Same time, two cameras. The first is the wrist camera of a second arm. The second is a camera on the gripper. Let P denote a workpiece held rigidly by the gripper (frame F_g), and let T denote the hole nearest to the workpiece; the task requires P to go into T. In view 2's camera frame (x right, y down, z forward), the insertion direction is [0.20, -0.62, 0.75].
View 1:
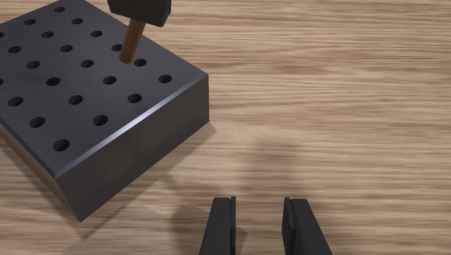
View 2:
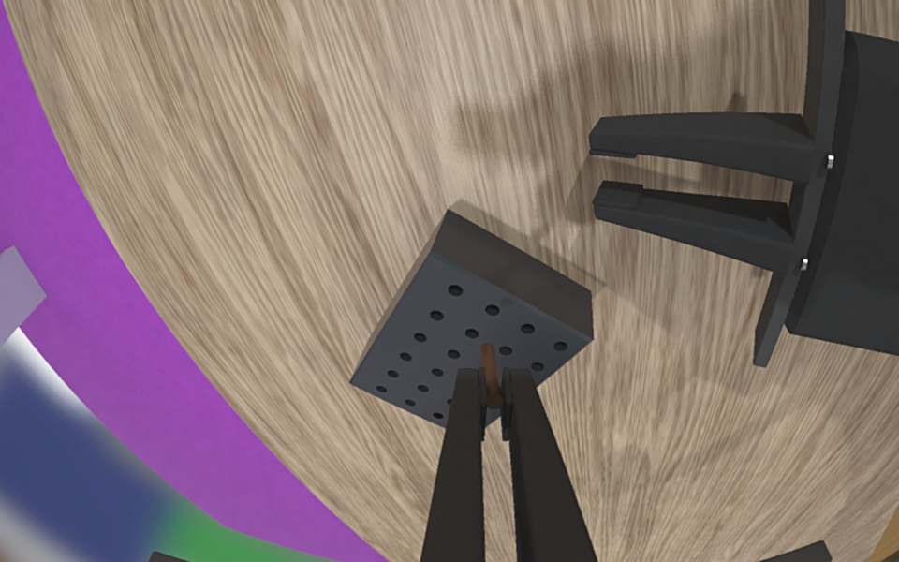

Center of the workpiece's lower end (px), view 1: x=125, y=57
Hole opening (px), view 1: x=134, y=98
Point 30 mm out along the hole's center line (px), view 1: x=119, y=32
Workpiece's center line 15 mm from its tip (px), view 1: x=134, y=31
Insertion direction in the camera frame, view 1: [-0.02, 0.67, 0.74]
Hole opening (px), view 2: x=492, y=310
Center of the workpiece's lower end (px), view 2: x=487, y=348
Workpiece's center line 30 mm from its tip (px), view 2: x=492, y=388
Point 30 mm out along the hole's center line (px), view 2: x=480, y=371
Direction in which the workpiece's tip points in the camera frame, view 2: [0.03, -0.23, 0.97]
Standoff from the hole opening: 20.4 mm
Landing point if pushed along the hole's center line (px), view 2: x=494, y=309
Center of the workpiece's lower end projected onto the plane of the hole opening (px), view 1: x=135, y=100
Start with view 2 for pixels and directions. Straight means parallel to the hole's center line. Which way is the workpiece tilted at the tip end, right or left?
Left
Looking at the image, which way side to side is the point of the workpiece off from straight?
Left
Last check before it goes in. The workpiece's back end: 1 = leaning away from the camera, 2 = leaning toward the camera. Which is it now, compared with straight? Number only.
2
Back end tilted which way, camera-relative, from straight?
Toward the camera.
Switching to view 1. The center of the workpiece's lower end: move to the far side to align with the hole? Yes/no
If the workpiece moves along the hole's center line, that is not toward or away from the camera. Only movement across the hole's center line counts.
Yes
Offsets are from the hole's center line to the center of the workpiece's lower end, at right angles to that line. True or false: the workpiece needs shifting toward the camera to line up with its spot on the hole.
False
